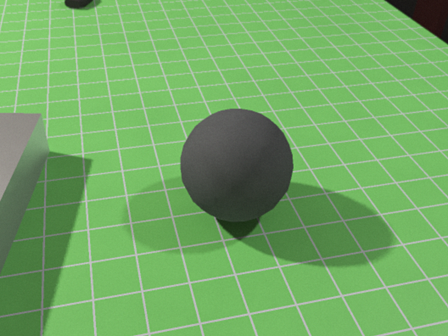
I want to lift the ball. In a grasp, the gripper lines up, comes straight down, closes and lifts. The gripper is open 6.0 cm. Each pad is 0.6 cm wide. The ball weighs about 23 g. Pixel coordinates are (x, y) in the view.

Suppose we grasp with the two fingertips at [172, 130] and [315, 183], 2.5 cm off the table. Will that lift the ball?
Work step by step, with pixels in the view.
Way in: clear.
The fingers overlap it by 1.7 cm from their tips.
Width at the pads: 4.0 cm
Once gripped, the pads press on it about 10° from head-on.
Weight: about 23 g
Center of mass: [236, 164], 0.1 cm horizontally from the middle of where it's gripped
The pads can hold that.
Answer: Yes.
